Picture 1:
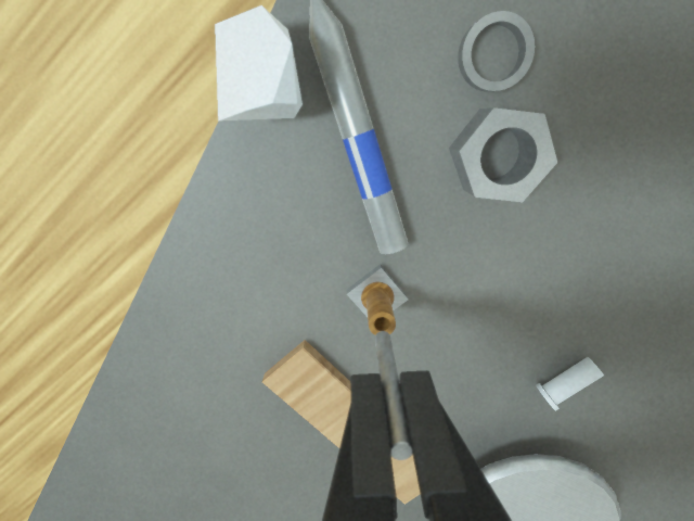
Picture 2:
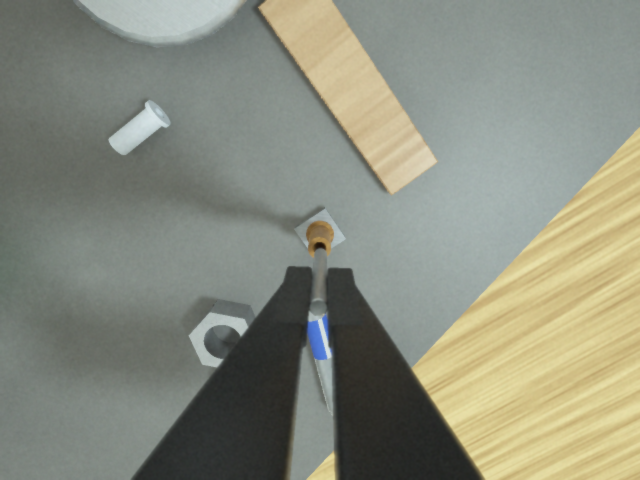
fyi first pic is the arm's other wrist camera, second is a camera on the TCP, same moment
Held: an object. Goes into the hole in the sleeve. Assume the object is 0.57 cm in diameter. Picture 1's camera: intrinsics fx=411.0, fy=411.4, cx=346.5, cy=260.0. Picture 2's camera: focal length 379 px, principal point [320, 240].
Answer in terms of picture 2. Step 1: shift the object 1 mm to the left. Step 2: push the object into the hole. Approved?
Yes. It's already straight, so go ahead.
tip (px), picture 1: [382, 337]
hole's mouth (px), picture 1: [382, 324]
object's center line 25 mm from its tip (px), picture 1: [389, 379]
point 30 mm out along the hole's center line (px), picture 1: [389, 369]
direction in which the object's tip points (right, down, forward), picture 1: [0.00, -0.34, 0.94]
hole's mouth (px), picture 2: [319, 248]
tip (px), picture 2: [320, 254]
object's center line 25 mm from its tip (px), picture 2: [319, 274]
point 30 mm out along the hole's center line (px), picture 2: [318, 271]
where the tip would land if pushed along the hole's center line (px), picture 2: [320, 248]
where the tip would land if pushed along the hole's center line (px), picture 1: [380, 325]
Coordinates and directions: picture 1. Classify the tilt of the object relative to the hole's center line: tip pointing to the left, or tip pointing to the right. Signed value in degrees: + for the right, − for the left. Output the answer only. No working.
-0.2
